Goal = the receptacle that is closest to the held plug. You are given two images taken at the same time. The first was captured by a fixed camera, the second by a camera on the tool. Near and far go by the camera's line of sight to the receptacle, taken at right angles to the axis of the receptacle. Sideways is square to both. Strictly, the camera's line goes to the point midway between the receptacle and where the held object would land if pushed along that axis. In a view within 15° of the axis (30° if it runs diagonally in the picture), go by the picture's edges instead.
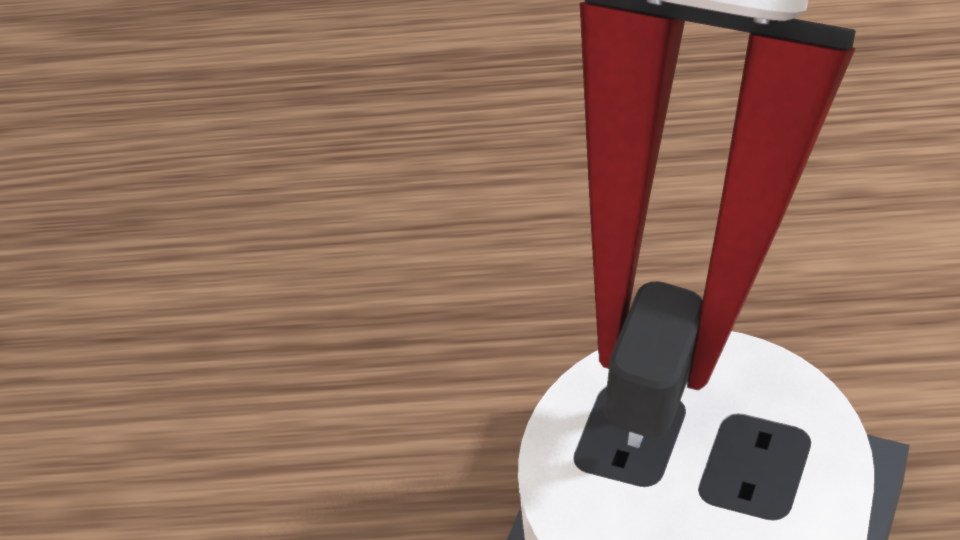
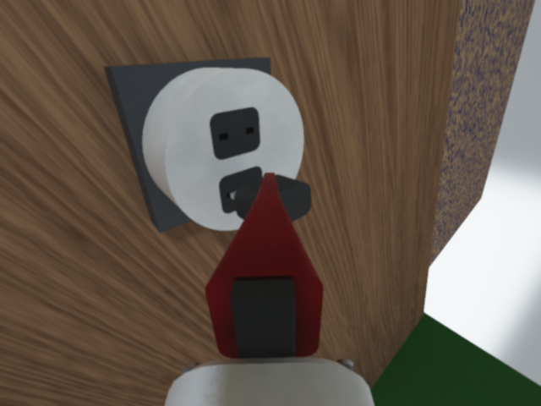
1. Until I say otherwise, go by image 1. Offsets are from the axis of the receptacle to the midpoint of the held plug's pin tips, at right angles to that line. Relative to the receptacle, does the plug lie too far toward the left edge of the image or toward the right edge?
It lies too far toward the right edge.
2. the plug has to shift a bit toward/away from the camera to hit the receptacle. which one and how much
toward, 0.9 mm
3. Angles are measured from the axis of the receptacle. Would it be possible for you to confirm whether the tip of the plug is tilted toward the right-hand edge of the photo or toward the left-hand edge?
It is tilted toward the left-hand edge.
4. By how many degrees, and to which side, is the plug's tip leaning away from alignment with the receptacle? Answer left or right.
6 degrees, left
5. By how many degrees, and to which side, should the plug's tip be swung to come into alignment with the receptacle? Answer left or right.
6 degrees, right
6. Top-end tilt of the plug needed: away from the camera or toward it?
The top end needs tilting 2° away from the camera.
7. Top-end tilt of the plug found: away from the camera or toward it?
The top end is tilted 2° toward the camera.
